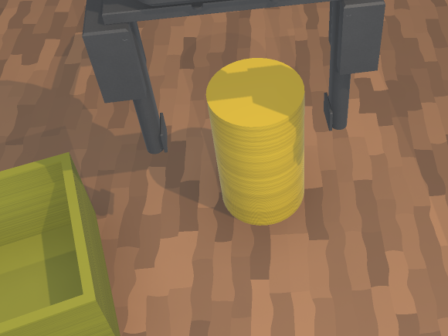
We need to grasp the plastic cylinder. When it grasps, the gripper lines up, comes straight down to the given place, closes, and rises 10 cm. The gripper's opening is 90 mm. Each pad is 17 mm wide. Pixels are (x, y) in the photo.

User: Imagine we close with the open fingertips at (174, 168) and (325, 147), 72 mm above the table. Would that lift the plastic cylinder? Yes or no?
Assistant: No
